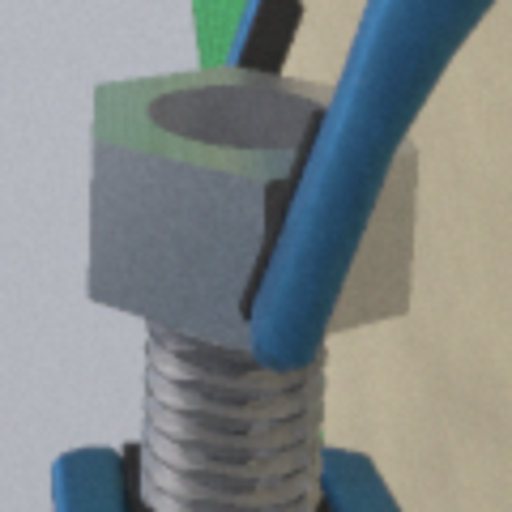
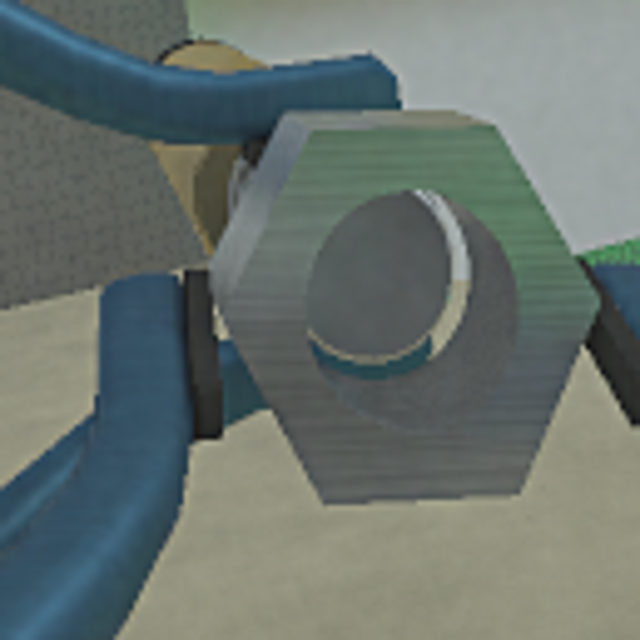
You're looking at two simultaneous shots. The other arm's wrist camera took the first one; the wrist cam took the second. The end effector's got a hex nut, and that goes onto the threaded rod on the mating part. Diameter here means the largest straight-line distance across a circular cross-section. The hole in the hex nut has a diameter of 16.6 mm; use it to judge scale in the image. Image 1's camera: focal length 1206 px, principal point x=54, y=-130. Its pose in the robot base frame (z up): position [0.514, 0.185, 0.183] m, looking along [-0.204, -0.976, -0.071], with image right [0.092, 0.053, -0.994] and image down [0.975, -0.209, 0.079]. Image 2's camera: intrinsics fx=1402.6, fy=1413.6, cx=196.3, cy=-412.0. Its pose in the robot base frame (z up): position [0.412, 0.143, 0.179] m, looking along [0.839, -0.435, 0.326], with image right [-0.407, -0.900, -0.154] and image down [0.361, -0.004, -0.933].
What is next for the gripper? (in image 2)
It's lined up and straight, so guide it straight on.
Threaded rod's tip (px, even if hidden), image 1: x=237, y=291
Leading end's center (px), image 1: x=238, y=267
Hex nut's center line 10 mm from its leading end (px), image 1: x=242, y=156
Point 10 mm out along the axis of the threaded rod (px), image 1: x=241, y=180
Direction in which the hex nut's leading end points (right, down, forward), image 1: [-0.02, 0.99, 0.13]
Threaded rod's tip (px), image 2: x=370, y=265
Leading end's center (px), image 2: x=373, y=271
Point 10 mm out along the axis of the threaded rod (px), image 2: x=396, y=291
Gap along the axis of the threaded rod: 2.3 mm
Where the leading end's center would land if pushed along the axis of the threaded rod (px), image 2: x=368, y=265
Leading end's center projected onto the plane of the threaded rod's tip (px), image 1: x=237, y=292
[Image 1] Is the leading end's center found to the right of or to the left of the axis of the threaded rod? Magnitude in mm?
0.0 mm
